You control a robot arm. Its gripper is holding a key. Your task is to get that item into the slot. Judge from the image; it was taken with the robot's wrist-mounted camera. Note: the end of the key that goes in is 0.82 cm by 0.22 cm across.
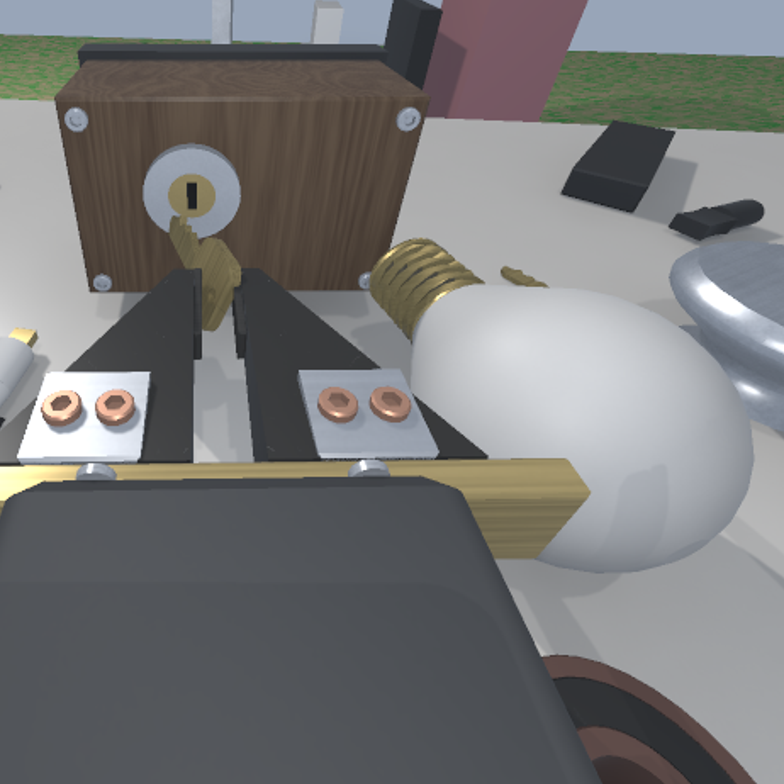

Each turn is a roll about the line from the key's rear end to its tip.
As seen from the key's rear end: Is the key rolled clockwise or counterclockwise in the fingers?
Clockwise
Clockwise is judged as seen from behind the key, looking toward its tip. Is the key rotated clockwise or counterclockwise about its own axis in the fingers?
Clockwise
